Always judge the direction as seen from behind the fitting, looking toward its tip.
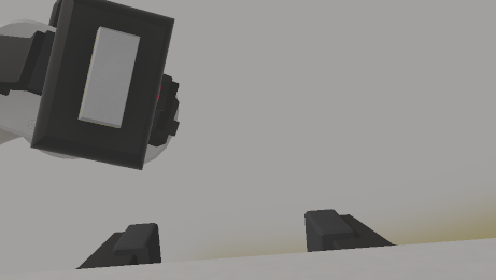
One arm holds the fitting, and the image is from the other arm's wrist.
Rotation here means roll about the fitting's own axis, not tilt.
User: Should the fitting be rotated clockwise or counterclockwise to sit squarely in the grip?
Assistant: counterclockwise
